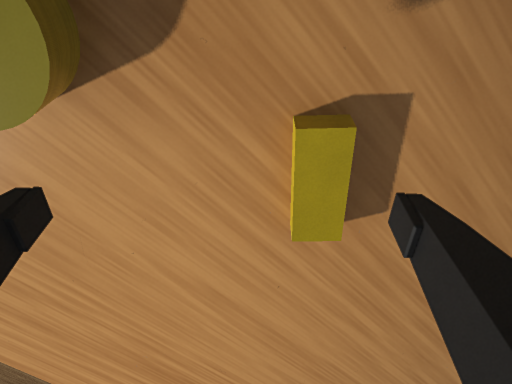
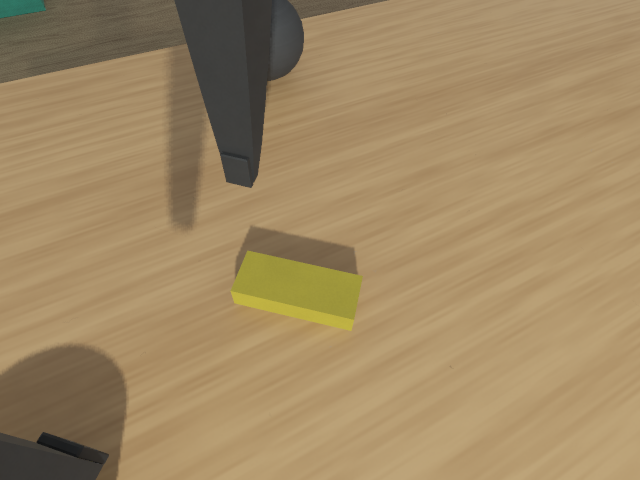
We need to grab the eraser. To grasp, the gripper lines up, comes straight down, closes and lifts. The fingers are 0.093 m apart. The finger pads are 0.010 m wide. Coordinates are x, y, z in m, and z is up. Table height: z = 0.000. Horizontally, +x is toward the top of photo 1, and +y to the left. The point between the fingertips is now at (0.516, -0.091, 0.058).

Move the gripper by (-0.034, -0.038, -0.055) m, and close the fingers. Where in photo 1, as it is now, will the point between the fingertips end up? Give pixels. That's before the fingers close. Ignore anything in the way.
(319, 191)

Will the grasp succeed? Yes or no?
Yes
